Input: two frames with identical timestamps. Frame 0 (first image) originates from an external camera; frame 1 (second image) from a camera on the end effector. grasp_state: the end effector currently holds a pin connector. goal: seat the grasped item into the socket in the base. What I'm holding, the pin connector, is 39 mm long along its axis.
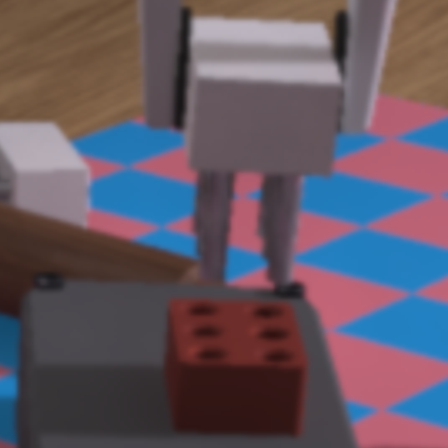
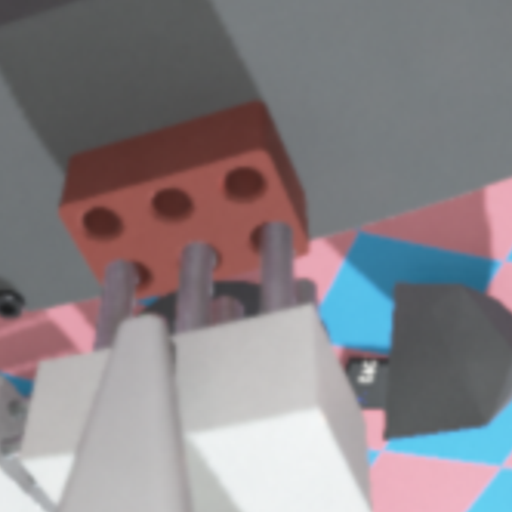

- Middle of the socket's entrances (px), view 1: (236, 331)
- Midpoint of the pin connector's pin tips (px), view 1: (240, 255)
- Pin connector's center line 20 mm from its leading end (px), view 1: (251, 151)
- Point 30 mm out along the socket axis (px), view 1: (250, 173)
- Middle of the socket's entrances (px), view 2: (185, 232)
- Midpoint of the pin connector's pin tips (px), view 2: (212, 280)
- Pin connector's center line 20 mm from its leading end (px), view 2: (206, 382)
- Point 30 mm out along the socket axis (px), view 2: (176, 372)
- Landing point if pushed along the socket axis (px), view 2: (213, 224)
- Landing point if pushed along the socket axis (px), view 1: (235, 322)

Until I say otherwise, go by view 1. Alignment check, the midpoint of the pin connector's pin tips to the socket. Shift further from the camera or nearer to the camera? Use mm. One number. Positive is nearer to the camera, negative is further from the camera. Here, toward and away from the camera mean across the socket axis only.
+4.8

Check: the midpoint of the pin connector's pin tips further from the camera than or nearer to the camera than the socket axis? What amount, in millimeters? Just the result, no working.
4.8 mm further

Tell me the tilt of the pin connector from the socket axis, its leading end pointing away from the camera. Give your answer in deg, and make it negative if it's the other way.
+1

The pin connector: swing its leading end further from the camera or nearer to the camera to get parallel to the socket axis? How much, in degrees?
1 deg nearer

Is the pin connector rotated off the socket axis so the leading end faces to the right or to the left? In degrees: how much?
1 deg left

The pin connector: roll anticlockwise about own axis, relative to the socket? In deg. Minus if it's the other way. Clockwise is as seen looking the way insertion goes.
-1

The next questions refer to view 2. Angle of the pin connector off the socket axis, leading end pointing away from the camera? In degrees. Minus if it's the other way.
-1
